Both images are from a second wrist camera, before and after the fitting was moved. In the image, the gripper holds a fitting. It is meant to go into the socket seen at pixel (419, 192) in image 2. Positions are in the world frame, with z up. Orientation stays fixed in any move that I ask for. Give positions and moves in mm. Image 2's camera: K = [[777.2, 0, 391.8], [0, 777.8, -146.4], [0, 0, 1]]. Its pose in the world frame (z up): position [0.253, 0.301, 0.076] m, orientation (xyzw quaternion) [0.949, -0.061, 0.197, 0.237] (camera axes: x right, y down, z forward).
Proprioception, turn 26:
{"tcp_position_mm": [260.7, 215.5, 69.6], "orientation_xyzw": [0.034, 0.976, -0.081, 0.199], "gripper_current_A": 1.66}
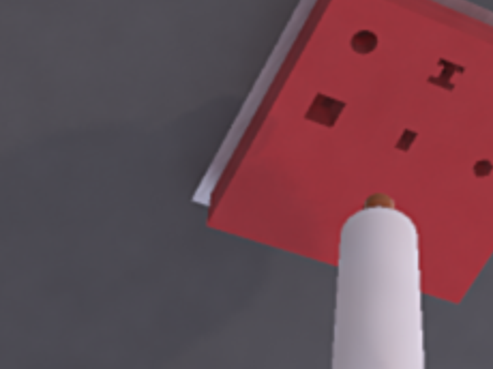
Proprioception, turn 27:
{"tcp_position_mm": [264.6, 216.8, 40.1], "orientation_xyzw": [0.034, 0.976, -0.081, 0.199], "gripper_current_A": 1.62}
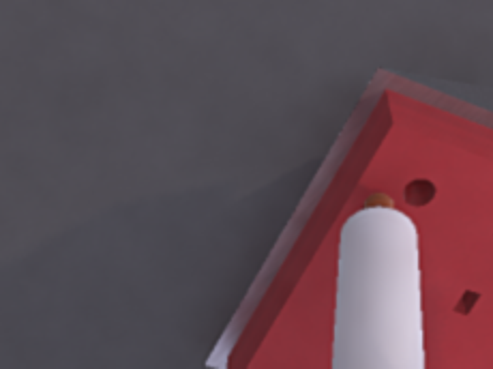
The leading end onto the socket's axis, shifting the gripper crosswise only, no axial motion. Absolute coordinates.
[270.0, 216.9, 41.6]
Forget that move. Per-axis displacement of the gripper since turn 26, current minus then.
[3.9, 1.3, -29.5]
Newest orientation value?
[0.034, 0.976, -0.081, 0.199]
